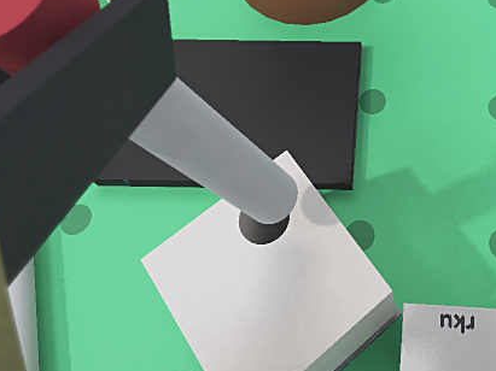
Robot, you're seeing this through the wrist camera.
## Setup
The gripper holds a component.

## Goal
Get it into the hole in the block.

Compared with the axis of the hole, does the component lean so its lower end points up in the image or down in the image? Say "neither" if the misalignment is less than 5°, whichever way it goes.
neither
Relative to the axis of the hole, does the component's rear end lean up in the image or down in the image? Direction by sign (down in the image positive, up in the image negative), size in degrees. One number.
-1.0
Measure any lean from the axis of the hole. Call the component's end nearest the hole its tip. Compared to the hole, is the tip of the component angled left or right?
Right.
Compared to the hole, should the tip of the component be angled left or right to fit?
Left.
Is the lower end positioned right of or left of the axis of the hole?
Right
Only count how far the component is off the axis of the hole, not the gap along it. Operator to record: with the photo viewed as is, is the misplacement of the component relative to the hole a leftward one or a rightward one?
Rightward
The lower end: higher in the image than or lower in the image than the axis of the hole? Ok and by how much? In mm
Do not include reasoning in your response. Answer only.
Higher, 1.2 mm
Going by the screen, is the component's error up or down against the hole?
The error is up on the screen.
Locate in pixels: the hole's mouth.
(264,217)
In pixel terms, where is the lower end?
(274,198)
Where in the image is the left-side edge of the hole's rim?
(238,217)
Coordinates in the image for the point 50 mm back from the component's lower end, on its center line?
(195,138)
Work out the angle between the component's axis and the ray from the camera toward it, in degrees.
28.4°
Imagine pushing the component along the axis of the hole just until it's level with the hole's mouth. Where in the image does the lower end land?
(284,214)
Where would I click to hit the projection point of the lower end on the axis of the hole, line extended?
(252,201)
